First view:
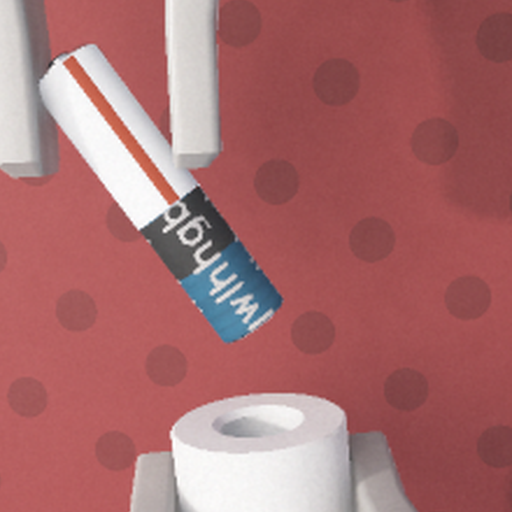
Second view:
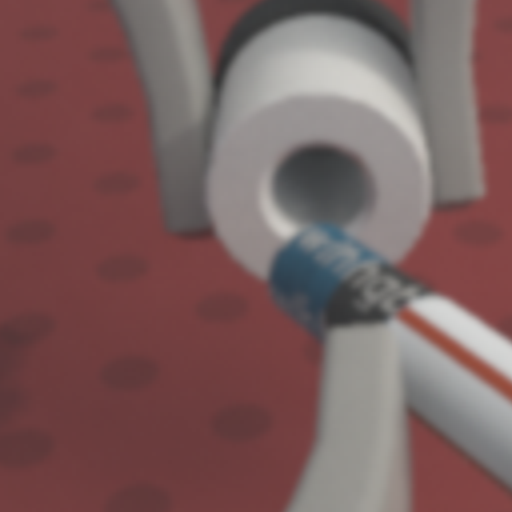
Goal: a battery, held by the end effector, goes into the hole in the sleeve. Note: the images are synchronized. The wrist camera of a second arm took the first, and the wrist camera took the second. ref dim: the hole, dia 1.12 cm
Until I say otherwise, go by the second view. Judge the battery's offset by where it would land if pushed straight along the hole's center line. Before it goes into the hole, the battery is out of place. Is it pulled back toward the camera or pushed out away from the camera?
Pushed out

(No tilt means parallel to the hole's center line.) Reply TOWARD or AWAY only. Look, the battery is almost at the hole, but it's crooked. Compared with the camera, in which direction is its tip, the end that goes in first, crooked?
AWAY

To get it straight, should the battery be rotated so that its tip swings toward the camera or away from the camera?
Toward the camera

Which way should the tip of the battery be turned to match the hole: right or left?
Right

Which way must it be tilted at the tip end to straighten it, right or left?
right

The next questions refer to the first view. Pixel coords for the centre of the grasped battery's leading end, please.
(255, 322)

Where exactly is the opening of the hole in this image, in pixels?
(257, 420)

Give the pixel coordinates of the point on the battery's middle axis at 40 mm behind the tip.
(81, 91)

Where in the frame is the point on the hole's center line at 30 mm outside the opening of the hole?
(236, 213)

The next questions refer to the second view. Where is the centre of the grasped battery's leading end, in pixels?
(310, 268)

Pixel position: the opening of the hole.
(318, 194)

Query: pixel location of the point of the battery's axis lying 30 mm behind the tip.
(478, 394)

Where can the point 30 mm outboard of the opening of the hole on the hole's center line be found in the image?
(316, 327)

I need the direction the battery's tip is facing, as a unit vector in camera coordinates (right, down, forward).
[-0.55, -0.28, 0.78]

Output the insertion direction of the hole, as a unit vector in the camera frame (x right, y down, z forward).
[-0.05, -0.35, 0.93]

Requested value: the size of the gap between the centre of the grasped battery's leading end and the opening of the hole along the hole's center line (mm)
14 mm

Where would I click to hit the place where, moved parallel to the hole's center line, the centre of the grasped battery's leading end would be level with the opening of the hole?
(311, 211)

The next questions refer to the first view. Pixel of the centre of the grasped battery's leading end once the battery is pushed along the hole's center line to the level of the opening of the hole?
(264, 415)
